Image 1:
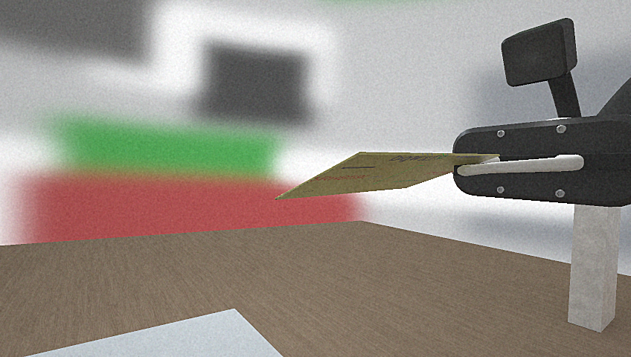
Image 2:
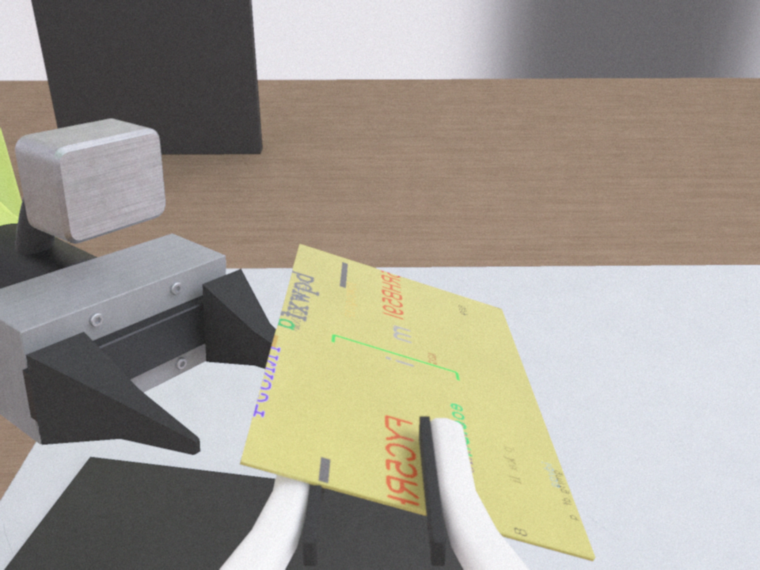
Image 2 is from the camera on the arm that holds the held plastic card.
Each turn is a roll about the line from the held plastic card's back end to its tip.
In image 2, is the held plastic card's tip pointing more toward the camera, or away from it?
away

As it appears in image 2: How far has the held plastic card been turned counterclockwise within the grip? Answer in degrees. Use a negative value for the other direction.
-19

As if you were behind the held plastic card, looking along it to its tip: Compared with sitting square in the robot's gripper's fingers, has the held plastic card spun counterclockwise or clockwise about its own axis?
clockwise

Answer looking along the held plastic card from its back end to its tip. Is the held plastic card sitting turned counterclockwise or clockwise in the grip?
clockwise
